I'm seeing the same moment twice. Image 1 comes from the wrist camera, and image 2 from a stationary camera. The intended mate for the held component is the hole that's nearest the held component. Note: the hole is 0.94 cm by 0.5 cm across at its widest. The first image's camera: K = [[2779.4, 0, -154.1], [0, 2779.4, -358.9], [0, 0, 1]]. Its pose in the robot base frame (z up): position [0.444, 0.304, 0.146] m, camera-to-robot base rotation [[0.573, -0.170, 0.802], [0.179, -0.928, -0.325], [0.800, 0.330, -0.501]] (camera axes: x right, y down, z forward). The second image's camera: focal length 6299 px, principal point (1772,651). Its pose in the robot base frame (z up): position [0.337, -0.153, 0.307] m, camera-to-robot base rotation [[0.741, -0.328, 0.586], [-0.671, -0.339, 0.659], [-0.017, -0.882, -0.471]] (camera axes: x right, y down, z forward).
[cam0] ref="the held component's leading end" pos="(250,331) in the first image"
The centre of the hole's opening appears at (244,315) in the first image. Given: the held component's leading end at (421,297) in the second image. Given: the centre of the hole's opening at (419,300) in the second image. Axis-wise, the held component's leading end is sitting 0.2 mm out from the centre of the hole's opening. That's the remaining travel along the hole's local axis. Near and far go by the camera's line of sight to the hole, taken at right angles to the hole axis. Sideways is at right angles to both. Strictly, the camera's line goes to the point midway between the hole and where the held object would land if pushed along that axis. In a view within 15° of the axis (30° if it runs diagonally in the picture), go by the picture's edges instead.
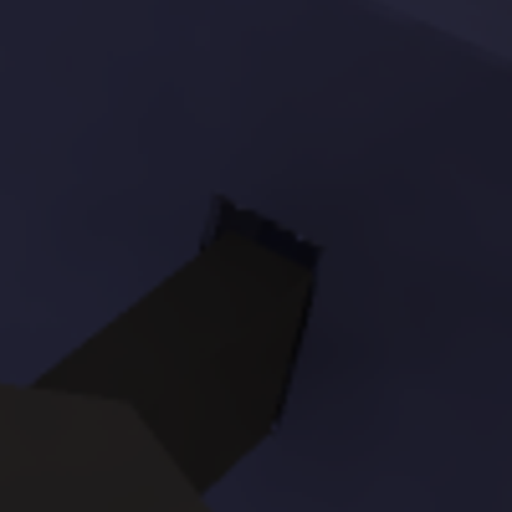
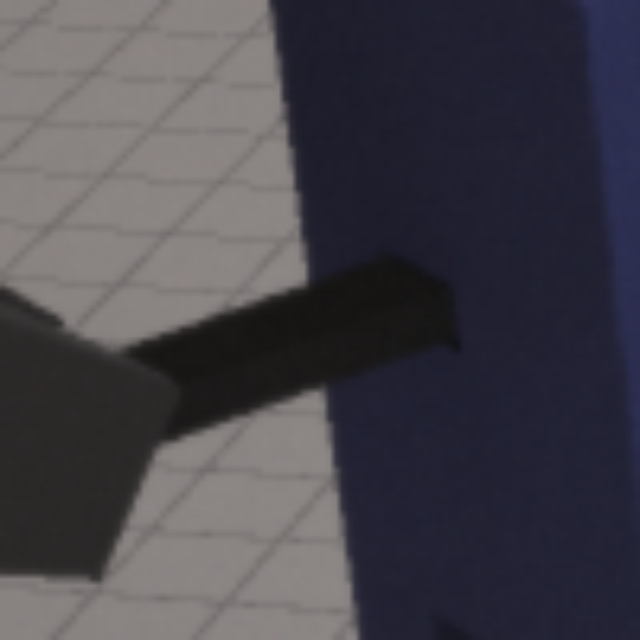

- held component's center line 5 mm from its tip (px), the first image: (196,376)
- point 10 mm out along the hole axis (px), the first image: (134,407)
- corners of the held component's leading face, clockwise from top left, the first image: (229,229), (312,271), (270,432), (189,389)
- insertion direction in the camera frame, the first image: [0.58, -0.19, 0.79]
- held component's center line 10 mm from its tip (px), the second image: (306,337)
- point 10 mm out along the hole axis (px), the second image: (305,340)
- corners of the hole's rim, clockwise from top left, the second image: (381,252), (450,288), (458,348), (389,311)
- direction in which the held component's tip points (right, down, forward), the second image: [0.72, -0.34, 0.60]
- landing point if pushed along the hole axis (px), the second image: (422,296)
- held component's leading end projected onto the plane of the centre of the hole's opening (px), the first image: (251,330)
